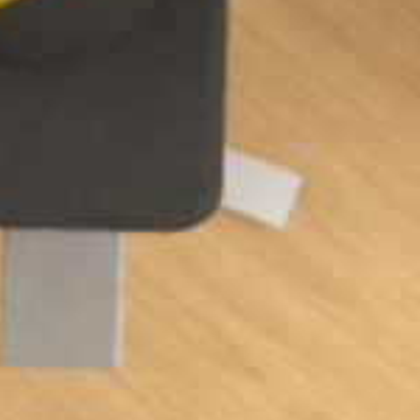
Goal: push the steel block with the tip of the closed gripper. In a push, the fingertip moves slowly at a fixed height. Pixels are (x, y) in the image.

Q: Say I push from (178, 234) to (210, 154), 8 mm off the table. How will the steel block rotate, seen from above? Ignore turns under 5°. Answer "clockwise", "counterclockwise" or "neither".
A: clockwise
